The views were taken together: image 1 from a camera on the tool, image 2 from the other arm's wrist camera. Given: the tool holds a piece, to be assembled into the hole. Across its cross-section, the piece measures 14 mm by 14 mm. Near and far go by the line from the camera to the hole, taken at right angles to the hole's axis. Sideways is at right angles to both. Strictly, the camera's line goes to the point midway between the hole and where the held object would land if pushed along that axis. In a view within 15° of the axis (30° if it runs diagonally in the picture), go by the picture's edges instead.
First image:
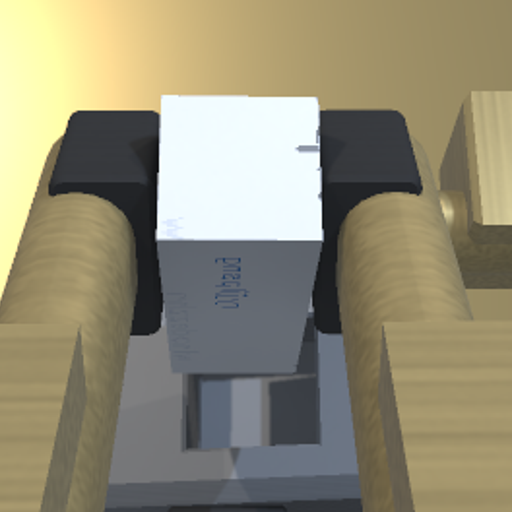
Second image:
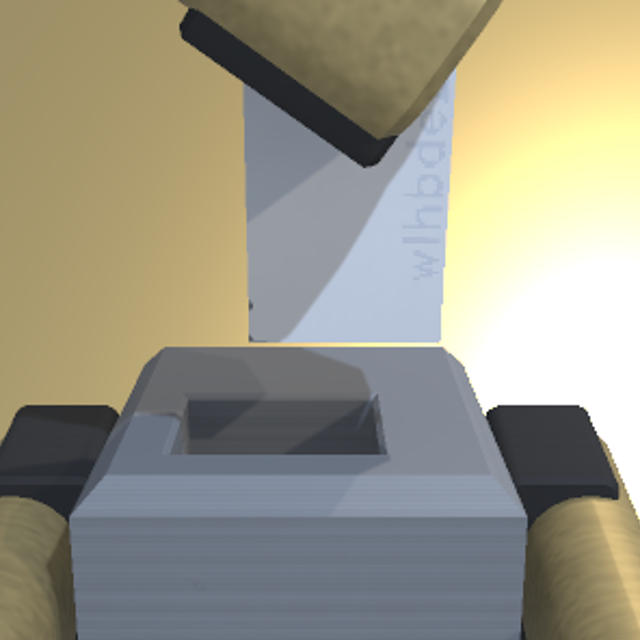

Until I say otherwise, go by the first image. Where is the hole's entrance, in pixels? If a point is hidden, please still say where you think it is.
(250, 381)
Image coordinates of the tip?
(233, 315)
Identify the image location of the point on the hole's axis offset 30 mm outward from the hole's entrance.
(204, 294)
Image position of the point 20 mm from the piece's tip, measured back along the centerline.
(236, 247)
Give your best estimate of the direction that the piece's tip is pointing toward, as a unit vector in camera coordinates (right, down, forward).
[-0.05, 0.42, 0.91]
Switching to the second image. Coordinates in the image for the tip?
(343, 306)
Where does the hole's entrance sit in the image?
(277, 421)
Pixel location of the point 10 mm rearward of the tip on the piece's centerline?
(345, 180)
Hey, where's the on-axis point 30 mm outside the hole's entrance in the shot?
(272, 22)
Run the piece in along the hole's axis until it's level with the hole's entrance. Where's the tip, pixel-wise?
(342, 419)
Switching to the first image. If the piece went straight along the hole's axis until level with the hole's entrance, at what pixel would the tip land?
(245, 340)
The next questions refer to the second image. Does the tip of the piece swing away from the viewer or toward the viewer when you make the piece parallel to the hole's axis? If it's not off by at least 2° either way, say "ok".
Toward
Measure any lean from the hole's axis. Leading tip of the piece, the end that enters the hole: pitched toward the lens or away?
Away
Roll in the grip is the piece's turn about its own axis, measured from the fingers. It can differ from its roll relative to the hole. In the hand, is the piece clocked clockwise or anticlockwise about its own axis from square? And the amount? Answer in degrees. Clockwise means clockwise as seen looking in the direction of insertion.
0°
